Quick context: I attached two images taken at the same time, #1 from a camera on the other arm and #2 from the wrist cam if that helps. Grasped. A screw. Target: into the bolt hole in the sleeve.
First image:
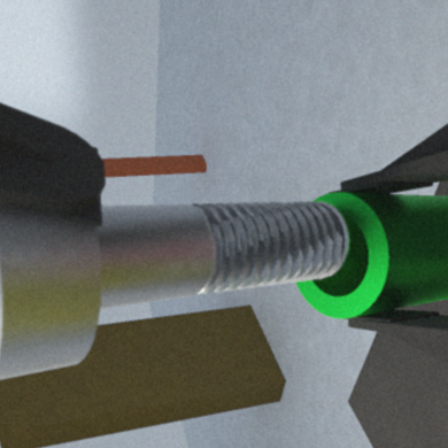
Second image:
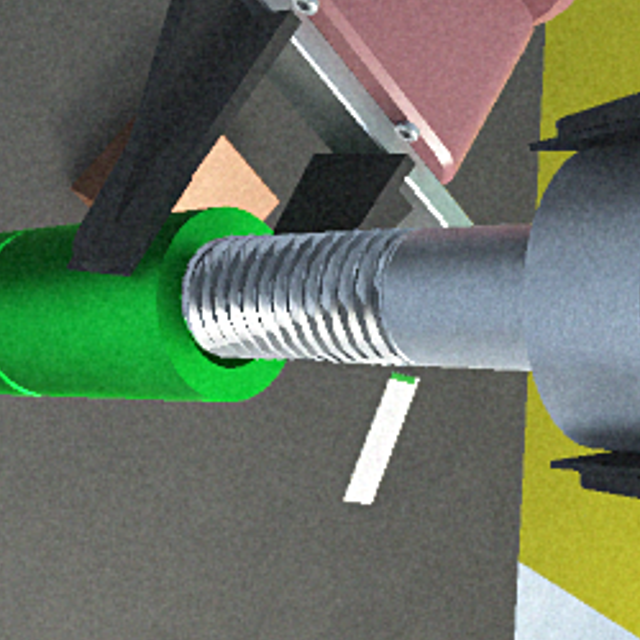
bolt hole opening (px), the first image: (335, 255)
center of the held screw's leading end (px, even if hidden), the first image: (322, 239)
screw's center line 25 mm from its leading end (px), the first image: (246, 245)
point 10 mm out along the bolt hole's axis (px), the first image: (308, 257)
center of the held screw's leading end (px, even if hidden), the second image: (223, 296)
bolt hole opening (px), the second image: (231, 304)
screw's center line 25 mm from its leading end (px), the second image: (339, 296)
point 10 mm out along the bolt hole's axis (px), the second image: (274, 302)
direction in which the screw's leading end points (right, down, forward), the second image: [-0.75, -0.02, 0.66]
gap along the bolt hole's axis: 0.28 cm
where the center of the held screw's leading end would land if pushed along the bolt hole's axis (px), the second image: (211, 297)
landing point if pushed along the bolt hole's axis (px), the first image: (329, 239)
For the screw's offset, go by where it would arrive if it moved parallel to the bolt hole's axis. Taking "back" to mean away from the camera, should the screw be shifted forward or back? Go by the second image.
back
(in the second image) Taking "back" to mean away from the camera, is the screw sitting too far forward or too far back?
too far forward
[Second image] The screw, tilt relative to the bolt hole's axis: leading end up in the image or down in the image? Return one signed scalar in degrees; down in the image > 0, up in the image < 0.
-2
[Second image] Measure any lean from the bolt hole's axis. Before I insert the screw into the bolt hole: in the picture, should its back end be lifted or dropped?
Lifted
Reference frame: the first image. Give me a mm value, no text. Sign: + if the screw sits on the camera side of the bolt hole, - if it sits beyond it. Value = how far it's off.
-1.7
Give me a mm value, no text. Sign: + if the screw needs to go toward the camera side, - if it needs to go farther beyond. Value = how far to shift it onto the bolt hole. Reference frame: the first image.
1.7
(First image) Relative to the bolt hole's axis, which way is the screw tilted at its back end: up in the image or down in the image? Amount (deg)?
1° down
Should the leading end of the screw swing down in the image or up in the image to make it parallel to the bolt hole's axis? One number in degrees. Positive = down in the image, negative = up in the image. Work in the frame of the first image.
1
